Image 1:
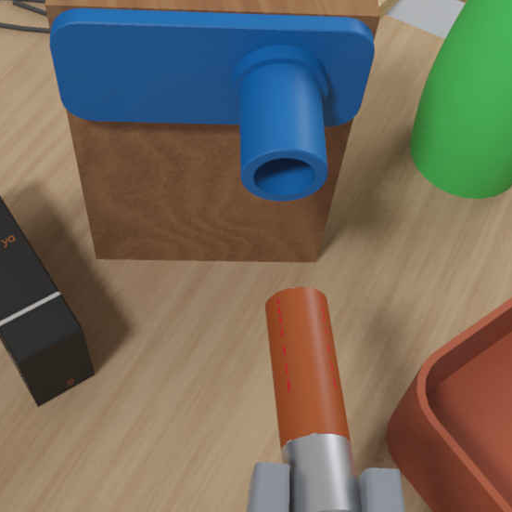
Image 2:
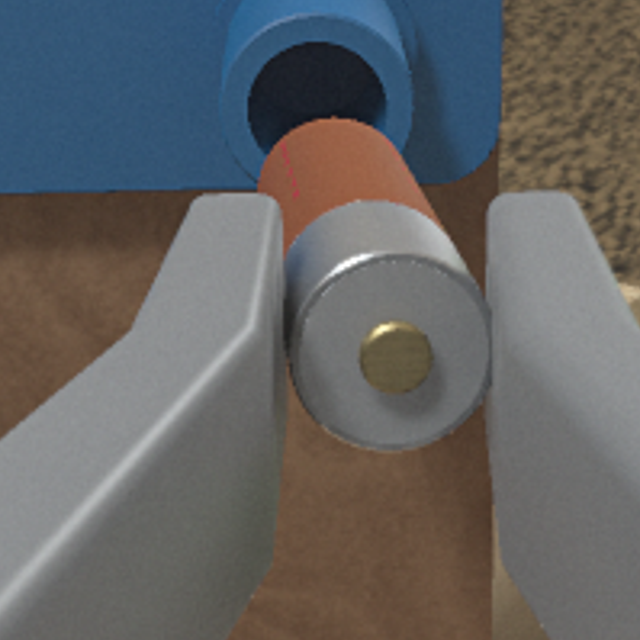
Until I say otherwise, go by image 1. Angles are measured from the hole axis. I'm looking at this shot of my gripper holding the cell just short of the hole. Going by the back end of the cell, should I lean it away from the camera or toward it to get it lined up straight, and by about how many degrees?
Away from the camera, 4°

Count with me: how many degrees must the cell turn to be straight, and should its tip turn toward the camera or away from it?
4 degrees, toward the camera.

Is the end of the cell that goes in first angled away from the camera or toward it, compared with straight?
away

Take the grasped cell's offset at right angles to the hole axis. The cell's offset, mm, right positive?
1.2 mm

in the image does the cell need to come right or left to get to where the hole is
left

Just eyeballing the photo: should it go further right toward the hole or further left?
It should go further left.

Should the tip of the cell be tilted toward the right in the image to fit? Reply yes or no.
yes

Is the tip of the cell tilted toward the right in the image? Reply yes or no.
no

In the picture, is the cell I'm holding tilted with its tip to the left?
Yes

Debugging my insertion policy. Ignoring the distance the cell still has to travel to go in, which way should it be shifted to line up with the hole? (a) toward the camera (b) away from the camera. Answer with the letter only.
b

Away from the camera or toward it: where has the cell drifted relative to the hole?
Toward it
